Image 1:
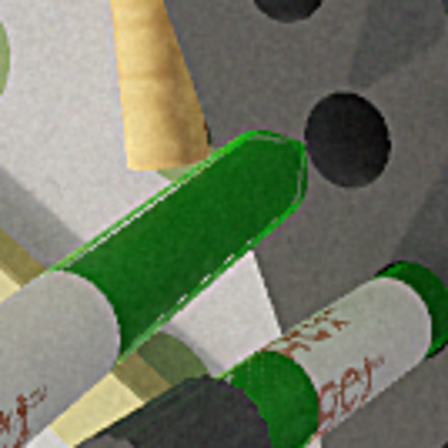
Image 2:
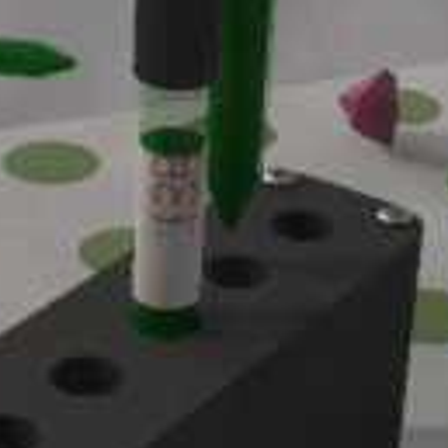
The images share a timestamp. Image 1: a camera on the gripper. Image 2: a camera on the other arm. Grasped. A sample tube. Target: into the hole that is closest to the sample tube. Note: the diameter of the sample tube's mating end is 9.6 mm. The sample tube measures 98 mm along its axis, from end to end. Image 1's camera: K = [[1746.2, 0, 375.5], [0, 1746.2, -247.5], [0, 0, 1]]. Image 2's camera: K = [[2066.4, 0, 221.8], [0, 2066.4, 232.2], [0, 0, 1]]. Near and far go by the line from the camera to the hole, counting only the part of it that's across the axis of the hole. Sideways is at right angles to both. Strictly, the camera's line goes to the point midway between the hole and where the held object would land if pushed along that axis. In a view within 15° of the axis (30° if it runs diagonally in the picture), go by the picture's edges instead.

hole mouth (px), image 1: x=347, y=140
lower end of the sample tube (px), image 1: x=296, y=150
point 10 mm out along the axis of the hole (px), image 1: x=302, y=159
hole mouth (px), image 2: x=236, y=271
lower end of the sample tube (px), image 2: x=228, y=227
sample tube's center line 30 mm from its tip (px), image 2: x=238, y=59
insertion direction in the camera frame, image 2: [-0.05, 0.88, 0.47]
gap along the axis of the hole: 6.3 mm
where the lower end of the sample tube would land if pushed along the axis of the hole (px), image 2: x=225, y=263
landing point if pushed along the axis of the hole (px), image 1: x=323, y=138
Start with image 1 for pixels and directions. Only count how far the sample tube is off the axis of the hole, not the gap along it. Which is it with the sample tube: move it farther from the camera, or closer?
Move it closer to the camera, 2.6 mm.
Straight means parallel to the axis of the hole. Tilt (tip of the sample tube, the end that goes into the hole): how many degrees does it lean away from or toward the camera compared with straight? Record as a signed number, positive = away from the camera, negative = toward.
4.1°
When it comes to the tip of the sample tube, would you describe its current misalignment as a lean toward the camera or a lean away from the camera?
Away
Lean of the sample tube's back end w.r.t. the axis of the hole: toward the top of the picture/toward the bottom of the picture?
down
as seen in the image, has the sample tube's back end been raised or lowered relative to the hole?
it's been lowered.
